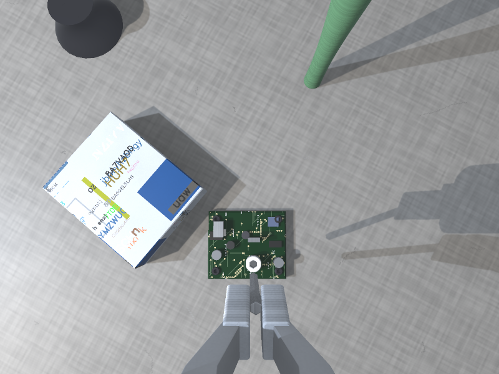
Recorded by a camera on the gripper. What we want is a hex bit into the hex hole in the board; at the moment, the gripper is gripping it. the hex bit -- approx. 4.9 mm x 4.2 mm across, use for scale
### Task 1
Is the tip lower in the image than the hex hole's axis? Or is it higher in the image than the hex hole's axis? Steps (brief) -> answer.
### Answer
Tip at (253, 276), hex hole at (253, 264)
Gap along the axis ≈ 31.5 mm
Pushed straight in, it lands at (252, 267)
Its miss has a component of 3.2 px down in the image
Scale that way ≈ 1.53 px/mm
Offset = 3.2 / 1.53 = 2.1 mm
Answer: Lower
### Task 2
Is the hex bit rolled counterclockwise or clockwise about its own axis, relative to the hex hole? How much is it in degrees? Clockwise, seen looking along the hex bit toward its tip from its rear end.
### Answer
Can't tell exactly from this view: probably between 18° clockwise and 14° counterclockwise. A closer look or another angle would help.
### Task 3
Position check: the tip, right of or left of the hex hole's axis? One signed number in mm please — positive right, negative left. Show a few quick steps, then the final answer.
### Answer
Tip at (253, 276), hex hole at (253, 264)
Gap along the axis ≈ 31.5 mm
Pushed straight in, it lands at (252, 267)
Its miss has a component of 0.7 px left
Scale that way ≈ 1.51 px/mm
Offset = 0.7 / 1.51 = 0.5 mm
Answer: -0.5
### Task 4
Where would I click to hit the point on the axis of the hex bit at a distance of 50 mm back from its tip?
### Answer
(255, 301)
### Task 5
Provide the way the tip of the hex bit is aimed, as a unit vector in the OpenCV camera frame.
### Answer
[0.00, 0.10, 1.00]
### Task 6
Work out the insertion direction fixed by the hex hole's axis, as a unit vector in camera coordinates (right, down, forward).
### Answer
[0.00, 0.10, 1.00]
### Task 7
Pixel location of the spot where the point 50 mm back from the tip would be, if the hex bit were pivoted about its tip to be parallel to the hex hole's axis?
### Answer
(255, 301)
